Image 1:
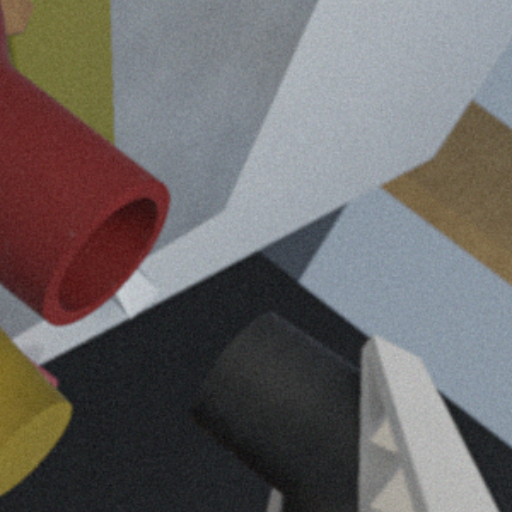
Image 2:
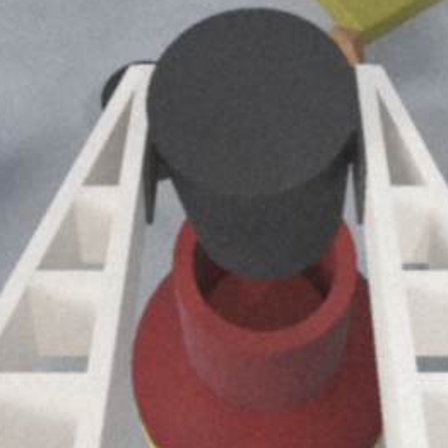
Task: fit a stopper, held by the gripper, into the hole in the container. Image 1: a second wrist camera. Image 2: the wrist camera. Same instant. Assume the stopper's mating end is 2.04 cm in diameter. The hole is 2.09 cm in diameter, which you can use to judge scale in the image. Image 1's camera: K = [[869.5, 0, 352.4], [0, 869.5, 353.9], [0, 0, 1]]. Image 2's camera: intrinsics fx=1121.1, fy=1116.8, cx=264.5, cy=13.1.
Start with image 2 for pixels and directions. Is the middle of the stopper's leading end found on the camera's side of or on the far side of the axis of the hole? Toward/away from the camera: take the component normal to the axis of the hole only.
camera's side
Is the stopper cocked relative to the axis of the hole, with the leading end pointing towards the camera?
no
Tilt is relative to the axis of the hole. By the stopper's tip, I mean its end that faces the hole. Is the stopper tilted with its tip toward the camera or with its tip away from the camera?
It's tilted 2° with its tip away from the camera.
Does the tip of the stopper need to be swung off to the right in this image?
No.
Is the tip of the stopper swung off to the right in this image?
Yes.
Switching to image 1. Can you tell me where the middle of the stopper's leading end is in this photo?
[233, 366]
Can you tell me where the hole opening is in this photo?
[110, 255]
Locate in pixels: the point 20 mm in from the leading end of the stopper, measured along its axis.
[346, 450]
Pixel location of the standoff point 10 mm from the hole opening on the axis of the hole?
[162, 296]
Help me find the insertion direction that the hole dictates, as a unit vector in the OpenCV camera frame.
[-0.79, -0.61, 0.08]
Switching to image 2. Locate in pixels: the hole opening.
[264, 260]
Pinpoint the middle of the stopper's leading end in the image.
[266, 204]
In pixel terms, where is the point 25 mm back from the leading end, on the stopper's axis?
[253, 114]
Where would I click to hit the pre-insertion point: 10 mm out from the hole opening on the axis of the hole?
[264, 232]
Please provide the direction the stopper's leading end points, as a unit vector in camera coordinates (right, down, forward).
[0.06, 0.52, 0.85]
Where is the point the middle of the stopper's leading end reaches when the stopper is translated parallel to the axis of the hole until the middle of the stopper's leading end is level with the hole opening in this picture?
[266, 276]
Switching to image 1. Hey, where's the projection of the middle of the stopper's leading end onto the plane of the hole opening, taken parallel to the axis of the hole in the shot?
[99, 260]
